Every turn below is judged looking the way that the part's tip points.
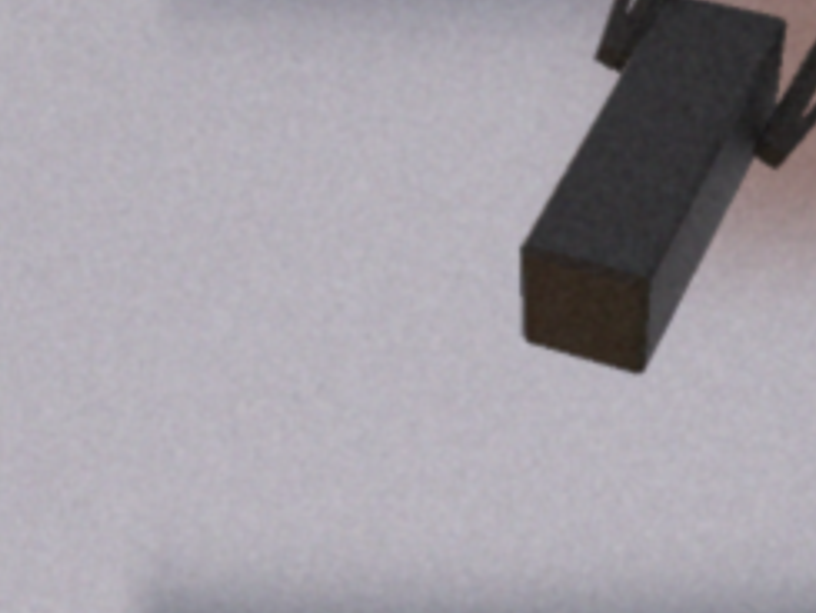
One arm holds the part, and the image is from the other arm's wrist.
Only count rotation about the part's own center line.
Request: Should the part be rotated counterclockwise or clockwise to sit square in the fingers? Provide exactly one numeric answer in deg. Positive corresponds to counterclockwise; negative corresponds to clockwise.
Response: 22
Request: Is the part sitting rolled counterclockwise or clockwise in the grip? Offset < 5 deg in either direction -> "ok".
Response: clockwise
